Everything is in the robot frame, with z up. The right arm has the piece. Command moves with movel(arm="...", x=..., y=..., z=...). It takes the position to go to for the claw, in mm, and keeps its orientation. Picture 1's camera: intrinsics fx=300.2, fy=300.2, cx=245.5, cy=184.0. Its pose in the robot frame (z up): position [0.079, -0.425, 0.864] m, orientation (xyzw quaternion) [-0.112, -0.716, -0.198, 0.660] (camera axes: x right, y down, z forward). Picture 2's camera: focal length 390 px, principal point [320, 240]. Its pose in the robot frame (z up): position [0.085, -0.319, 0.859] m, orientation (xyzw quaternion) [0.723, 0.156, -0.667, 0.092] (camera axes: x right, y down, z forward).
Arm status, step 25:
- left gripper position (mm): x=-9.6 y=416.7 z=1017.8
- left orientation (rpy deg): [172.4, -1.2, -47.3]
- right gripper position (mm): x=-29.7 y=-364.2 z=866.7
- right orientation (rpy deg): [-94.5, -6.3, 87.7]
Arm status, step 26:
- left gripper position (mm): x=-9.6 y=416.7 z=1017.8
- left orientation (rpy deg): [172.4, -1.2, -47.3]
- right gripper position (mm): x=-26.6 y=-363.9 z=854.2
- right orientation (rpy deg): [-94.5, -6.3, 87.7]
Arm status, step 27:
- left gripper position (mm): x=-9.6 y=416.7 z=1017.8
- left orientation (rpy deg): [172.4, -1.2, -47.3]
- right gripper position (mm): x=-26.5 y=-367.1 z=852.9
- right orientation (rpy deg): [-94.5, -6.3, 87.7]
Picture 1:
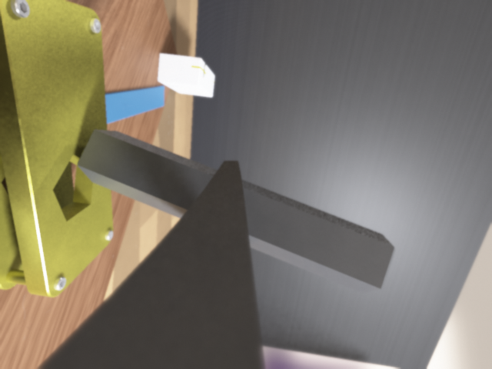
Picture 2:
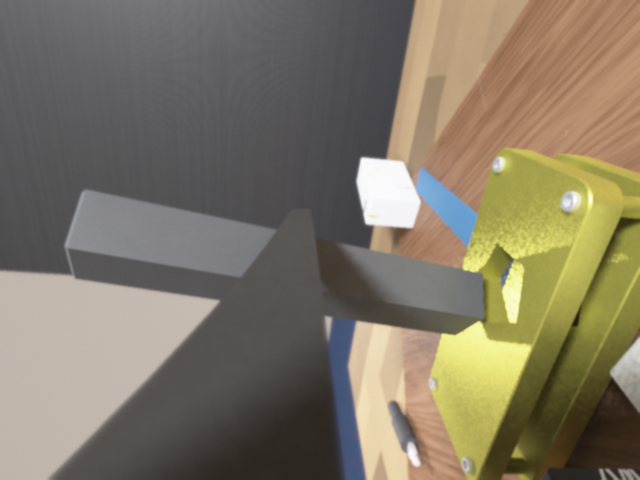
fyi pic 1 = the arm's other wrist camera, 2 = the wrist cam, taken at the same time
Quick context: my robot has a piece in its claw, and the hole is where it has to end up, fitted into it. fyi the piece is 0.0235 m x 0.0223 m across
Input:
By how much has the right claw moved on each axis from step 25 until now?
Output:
x=3.2 y=-2.9 z=-13.8
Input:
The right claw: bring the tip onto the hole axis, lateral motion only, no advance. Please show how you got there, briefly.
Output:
Now at x=-26.5 y=-367.1 z=852.9
Move by x=10.5 y=11.0 z=0.0
x: -26.5 + 10.5 = -16.0
y: -367.1 + 11.0 = -356.1
z: 852.9 + 0.0 = 852.9
=> movel(arm="right", x=-16.0, y=-356.1, z=852.9)
